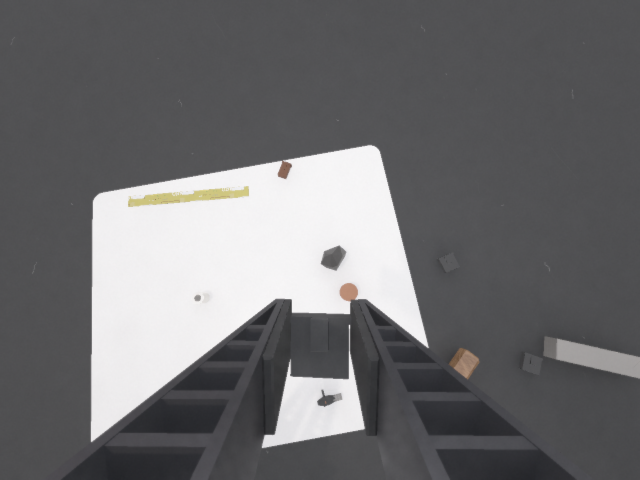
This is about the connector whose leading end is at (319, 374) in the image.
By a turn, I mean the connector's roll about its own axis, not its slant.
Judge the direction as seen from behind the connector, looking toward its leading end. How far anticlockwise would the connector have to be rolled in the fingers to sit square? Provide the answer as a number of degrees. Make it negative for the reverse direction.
4
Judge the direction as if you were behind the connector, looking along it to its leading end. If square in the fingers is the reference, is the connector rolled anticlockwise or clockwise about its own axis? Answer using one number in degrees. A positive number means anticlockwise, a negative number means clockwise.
-4
